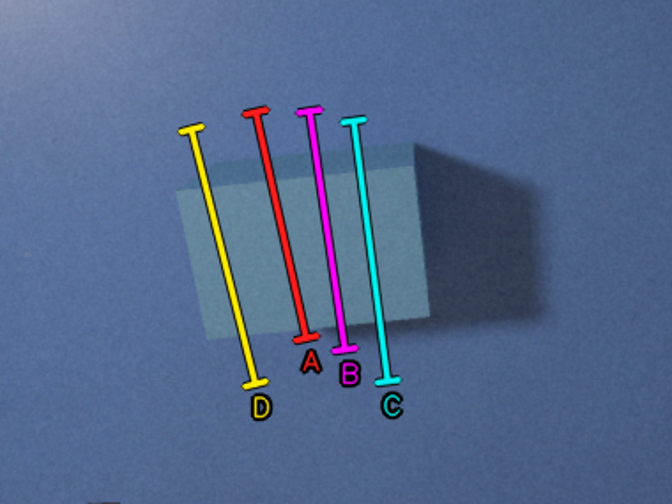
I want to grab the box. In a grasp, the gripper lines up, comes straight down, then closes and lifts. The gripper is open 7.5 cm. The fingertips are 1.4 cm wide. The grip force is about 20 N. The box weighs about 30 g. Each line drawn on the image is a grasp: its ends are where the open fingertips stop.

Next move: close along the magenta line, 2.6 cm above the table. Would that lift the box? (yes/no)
yes
